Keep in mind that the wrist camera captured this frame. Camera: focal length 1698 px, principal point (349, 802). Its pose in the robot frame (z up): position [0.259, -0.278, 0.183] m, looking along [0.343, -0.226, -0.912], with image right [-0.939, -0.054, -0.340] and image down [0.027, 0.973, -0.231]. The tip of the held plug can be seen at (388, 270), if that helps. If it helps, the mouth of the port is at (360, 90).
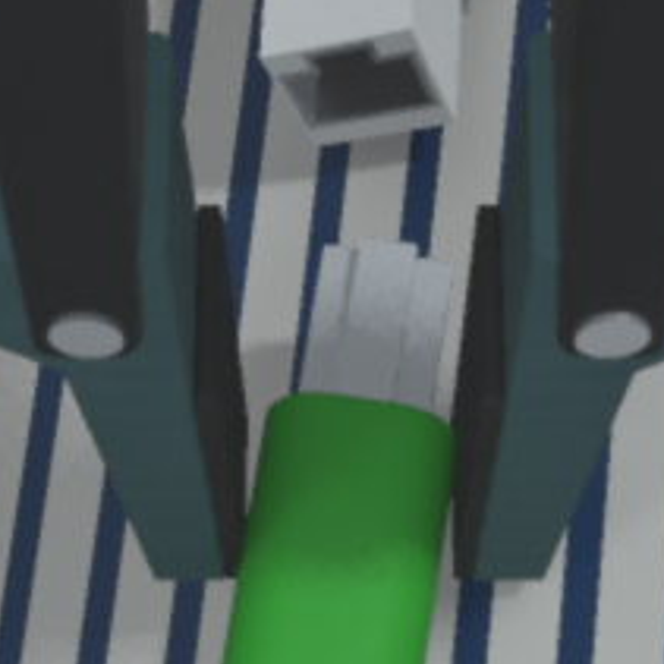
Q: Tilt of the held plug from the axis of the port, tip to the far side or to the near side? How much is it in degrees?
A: 1.8° to the near side

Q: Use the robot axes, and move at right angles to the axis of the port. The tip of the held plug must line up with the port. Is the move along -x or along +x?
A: +x

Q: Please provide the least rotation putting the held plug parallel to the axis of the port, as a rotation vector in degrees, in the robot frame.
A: [0, 0, 6]

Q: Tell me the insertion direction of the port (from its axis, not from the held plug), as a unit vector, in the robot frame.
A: [0.00, -1.00, 0.00]

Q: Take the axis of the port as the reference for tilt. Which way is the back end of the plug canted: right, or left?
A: It's canted left.

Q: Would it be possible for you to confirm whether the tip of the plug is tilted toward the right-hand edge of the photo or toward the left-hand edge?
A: It is tilted toward the right-hand edge.

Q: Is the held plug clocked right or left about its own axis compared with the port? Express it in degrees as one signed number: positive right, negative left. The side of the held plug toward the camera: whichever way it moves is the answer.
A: 19.9

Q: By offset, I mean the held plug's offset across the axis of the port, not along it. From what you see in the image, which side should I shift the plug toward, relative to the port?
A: The left

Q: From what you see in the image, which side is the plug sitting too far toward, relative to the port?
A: The right
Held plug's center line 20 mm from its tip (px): (354, 475)
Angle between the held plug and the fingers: 92.5°
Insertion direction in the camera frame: [0.05, -0.97, 0.23]
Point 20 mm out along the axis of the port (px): (348, 284)
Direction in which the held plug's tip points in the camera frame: [0.15, -0.97, 0.20]
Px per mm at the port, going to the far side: 6.8
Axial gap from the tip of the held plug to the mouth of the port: 1.9 cm
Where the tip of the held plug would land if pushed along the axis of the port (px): (398, 91)
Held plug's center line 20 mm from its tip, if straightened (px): (377, 475)
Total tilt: 6.0°
